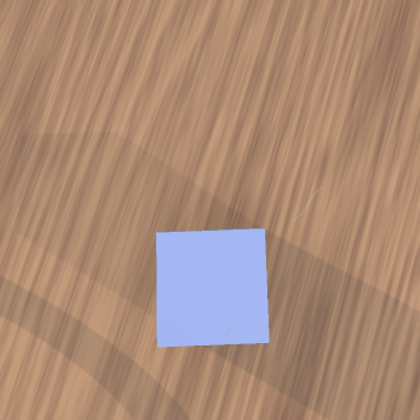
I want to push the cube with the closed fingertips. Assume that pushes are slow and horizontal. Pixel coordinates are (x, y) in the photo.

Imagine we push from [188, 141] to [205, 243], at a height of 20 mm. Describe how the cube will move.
It slides along with almost no turn.
